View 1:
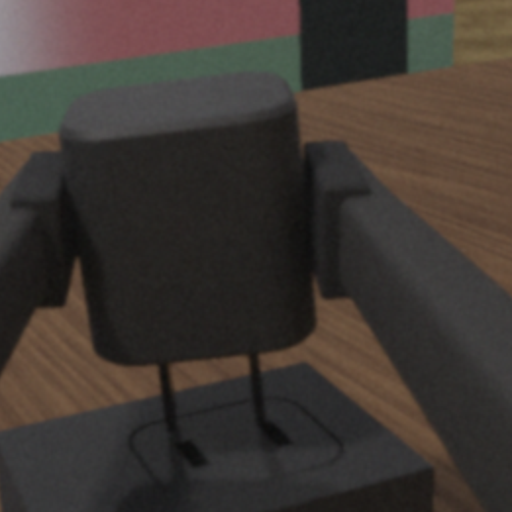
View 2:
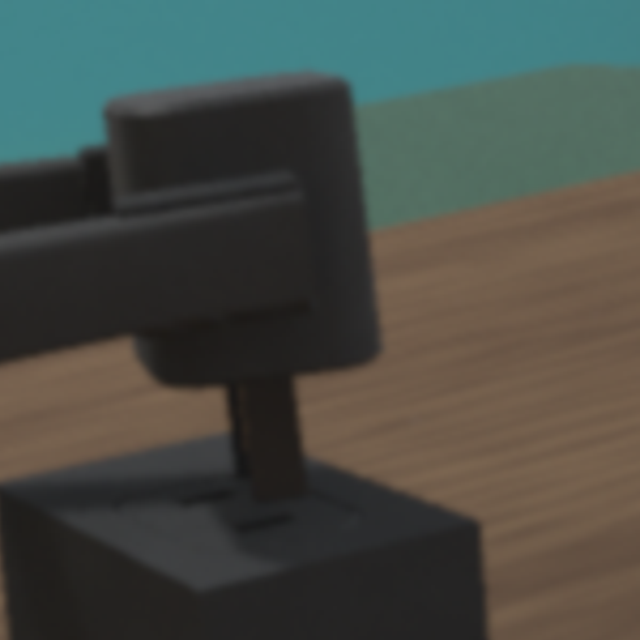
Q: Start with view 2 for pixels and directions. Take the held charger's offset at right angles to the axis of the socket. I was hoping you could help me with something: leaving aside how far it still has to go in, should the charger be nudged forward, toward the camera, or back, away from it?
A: forward

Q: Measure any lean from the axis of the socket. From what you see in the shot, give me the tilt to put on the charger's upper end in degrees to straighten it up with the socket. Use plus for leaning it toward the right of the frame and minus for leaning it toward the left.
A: 2°

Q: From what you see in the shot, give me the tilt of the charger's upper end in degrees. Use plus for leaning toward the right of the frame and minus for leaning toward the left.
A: -2°

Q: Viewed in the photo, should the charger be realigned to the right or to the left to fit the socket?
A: Left

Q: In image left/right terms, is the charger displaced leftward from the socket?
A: No

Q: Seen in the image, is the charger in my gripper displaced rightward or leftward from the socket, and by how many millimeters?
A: Rightward, 4.5 mm

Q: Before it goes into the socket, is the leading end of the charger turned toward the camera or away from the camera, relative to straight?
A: toward
